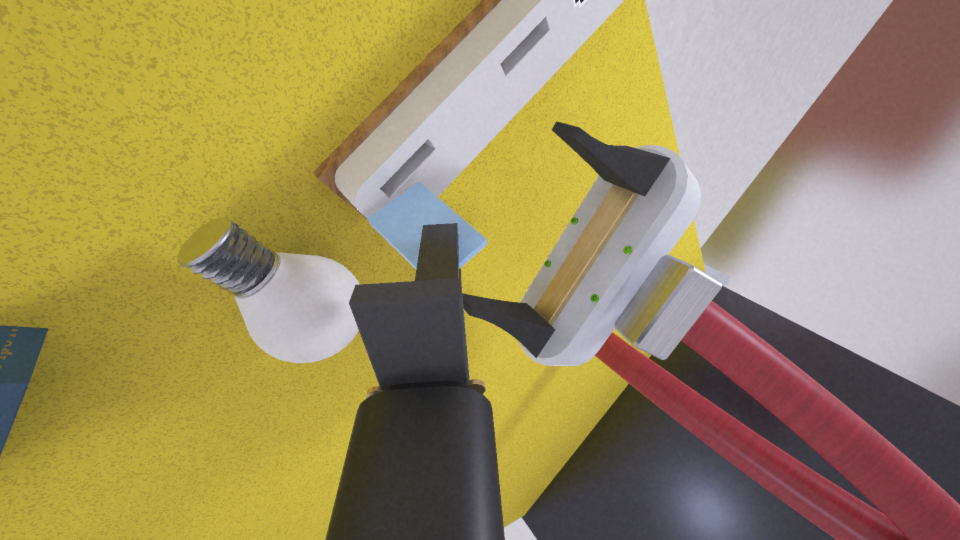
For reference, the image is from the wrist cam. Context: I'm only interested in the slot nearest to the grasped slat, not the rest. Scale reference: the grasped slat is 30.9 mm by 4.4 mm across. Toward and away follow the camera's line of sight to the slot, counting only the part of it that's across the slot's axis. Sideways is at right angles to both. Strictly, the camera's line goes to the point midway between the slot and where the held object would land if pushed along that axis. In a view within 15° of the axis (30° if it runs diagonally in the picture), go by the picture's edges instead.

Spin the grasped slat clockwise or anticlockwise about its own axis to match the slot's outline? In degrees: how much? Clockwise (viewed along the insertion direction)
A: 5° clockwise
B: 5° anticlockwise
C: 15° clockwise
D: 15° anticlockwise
D

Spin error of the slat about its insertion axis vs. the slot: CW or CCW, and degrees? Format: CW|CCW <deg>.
CW 15

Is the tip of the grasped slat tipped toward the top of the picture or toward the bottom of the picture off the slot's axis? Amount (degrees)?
up, 3°

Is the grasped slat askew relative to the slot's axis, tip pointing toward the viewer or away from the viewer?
toward

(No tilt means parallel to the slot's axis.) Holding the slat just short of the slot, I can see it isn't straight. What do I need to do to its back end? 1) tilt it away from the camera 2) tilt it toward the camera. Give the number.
2

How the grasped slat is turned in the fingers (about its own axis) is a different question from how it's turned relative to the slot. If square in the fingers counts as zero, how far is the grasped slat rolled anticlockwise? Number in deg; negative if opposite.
19

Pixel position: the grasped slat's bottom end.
[394, 202]

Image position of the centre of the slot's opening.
[408, 168]

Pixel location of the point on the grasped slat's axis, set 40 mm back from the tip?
[451, 254]

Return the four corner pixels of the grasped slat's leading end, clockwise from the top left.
[366, 218], [418, 181], [420, 187], [370, 224]

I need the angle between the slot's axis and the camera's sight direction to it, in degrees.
32°

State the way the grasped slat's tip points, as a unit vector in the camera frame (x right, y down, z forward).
[-0.70, -0.63, 0.32]

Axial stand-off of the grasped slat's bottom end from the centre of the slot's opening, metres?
0.0052 m

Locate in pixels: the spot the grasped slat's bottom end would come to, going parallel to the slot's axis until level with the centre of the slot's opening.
[390, 198]

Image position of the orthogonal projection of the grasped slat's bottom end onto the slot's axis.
[413, 172]

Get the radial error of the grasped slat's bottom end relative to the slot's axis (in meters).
0.0169 m
